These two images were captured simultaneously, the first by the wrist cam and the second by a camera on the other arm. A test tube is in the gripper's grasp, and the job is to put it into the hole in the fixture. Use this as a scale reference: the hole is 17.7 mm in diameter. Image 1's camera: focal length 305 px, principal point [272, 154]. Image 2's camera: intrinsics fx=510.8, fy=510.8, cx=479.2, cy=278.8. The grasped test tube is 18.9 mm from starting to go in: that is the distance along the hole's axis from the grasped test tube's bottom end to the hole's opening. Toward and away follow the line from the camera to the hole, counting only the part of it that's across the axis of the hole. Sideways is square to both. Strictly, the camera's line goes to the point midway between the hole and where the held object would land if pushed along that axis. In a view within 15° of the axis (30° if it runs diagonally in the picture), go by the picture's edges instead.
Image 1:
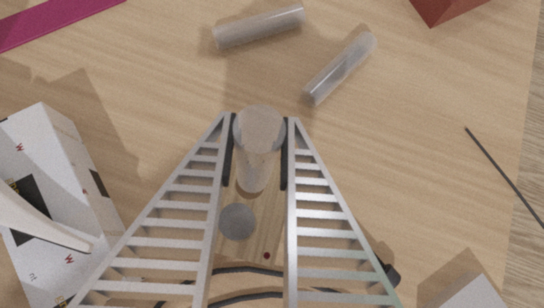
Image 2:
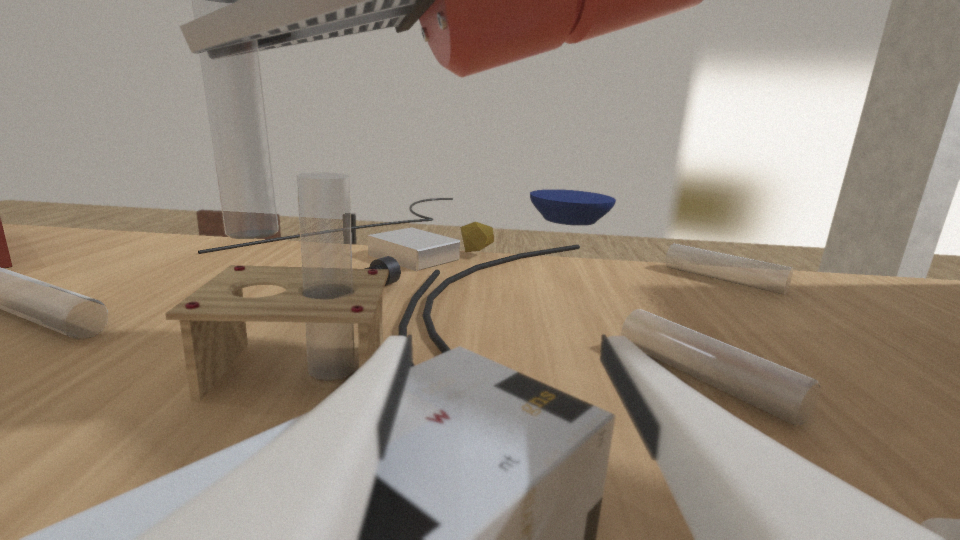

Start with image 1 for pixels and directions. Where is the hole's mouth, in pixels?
[250, 184]
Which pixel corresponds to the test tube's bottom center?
[252, 177]
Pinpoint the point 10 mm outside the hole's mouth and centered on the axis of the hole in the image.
[250, 181]
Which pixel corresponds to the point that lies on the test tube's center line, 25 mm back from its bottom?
[254, 166]
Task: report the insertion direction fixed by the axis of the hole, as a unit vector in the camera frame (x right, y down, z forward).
[-0.07, 0.25, 0.96]
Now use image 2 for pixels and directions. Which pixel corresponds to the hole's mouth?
[259, 287]
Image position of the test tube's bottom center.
[252, 234]
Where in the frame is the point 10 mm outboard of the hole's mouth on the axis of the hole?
[256, 260]
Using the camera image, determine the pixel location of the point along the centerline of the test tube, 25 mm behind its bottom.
[243, 159]
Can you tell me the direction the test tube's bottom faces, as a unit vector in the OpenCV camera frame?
[-0.01, 0.95, 0.30]
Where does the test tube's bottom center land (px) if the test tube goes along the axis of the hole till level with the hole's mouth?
[257, 286]
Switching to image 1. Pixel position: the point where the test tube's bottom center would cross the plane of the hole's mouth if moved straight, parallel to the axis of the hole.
[252, 183]
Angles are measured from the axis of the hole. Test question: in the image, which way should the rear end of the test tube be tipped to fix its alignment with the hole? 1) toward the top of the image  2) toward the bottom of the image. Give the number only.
2
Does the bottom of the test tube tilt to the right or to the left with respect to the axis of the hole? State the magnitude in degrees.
1° left
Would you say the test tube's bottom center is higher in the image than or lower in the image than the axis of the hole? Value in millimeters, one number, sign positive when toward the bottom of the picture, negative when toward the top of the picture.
-1
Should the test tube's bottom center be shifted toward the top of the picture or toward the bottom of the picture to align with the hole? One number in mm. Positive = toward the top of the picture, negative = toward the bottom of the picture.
-1
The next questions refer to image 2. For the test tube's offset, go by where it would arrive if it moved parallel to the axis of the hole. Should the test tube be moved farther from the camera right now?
No
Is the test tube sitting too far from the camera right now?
Yes
